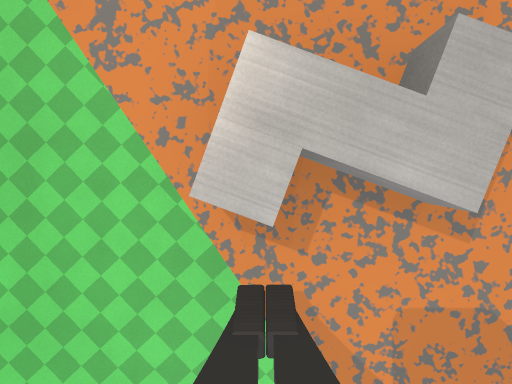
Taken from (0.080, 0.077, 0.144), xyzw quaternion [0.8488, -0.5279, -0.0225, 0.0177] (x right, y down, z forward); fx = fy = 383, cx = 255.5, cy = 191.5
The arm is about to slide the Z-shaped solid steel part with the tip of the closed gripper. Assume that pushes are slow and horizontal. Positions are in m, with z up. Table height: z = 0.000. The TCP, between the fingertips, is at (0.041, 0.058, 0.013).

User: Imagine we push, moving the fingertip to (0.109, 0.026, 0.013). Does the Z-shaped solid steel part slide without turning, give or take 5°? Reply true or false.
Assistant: false
